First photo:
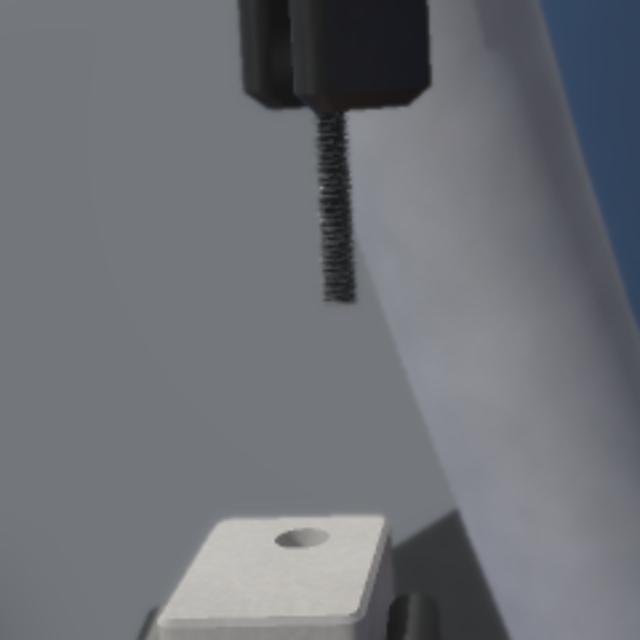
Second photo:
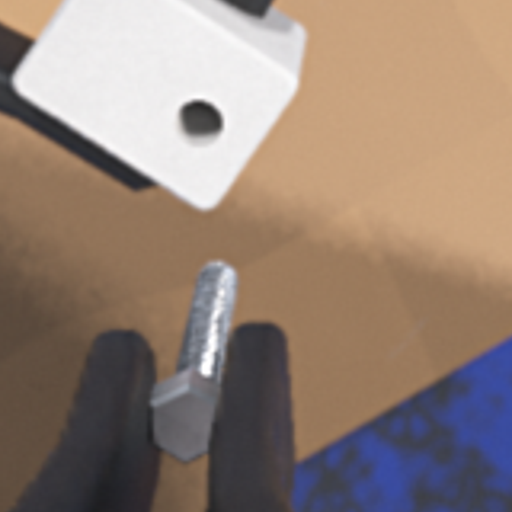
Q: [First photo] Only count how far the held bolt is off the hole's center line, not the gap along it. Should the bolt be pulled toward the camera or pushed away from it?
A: pulled

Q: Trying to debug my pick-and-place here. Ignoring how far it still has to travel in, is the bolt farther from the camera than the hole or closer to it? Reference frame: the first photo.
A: Farther

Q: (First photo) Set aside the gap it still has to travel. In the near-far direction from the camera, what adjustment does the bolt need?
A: Move it nearer the camera.

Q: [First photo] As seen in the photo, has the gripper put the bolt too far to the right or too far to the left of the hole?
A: It has put it too far to the right.

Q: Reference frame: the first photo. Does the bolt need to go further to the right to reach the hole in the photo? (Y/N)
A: N
